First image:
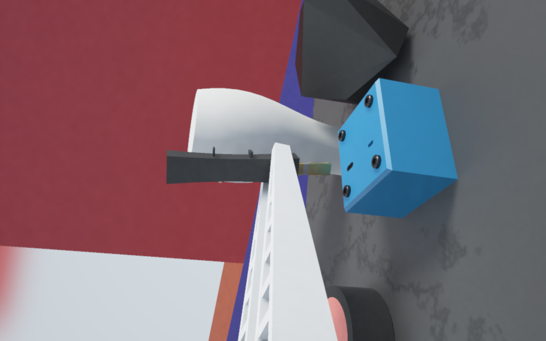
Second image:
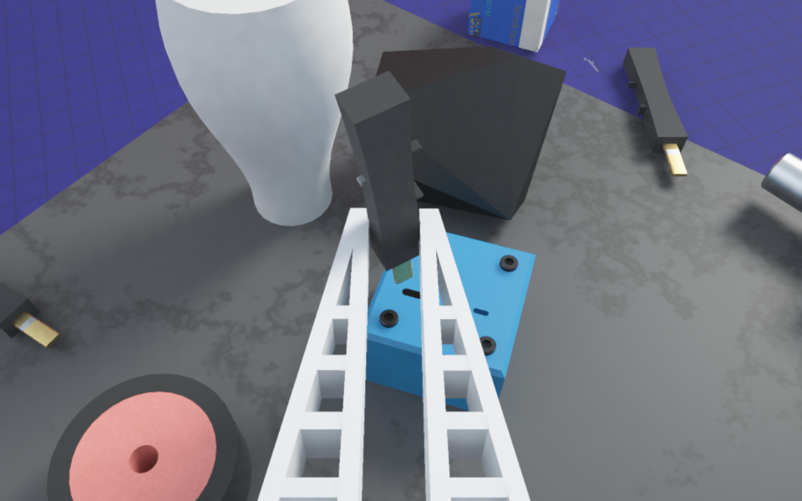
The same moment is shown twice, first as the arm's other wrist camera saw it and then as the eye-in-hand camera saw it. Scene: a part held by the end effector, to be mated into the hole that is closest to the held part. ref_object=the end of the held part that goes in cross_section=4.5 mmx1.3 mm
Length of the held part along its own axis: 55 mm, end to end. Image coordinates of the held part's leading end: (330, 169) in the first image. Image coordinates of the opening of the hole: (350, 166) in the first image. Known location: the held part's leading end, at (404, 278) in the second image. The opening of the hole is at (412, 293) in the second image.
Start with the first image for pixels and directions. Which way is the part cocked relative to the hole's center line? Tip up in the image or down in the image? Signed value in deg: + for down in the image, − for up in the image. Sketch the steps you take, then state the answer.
Tip at (330, 169)
50 mm back along its center line: (182, 167)
If it were straight, that would be at (183, 150)
The difference has a component of 17.1 px down in the image
At about 3.13 px/mm, that's 17.1 / 3.13 = 5.5 mm
Its rear end leans asin(5.5 / 50) = 6° that way, so its tip points up in the image
Answer: -6
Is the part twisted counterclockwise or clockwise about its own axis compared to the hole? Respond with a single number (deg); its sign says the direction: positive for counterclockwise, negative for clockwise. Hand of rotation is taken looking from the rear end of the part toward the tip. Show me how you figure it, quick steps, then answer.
Across its tip, its midline runs from (329, 175) to (331, 162)
Matched to the hole, that would run from (328, 171) to (332, 166)
So it's rolled about 45° counterclockwise
Answer: 45
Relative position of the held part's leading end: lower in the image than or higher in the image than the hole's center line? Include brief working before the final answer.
Tip at (330, 169), hole at (350, 166)
Gap along the axis ≈ 6.7 mm
Pushed straight in, it lands at (348, 171)
Its miss has a component of 4.9 px down in the image
Scale that way ≈ 2.88 px/mm
Offset = 4.9 / 2.88 = 1.7 mm
Answer: Lower
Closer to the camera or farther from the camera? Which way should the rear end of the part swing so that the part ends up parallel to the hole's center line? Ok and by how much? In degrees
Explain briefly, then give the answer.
If it were straight, the part would be seen about 69° from end-on
It's seen about 70° from end-on
Its rear end leans 70 - 69 = 1° farther from the camera, so its tip points closer to the camera
Answer: 1° closer
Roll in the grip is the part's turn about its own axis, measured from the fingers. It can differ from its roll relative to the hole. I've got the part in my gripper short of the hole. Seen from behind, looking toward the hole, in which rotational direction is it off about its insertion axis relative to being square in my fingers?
Counter-clockwise
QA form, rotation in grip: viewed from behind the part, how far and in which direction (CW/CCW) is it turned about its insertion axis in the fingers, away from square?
27° CCW
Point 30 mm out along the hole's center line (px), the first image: (266, 155)
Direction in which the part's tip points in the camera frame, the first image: [0.97, 0.01, 0.23]
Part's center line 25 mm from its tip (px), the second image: (392, 213)
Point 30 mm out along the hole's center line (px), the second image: (414, 209)
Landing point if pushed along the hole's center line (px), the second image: (404, 294)
